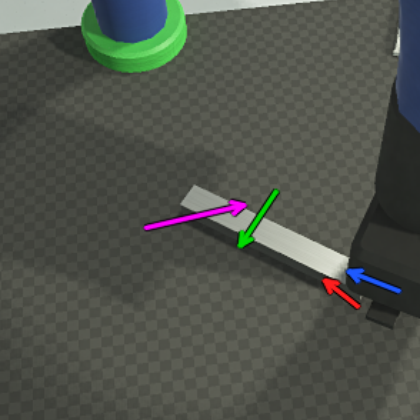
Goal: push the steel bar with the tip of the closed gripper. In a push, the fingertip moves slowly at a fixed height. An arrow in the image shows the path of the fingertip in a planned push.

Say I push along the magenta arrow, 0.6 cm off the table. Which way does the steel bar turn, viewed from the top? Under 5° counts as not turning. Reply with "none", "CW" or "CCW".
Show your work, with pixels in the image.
The push goes from (146, 227) to (243, 205).
In the image, it goes mostly right.
The center of mass is at (274, 240).
The push's line passes above the center of mass.
Pushing right, above the center of mass, turns it clockwise.
Answer: CW
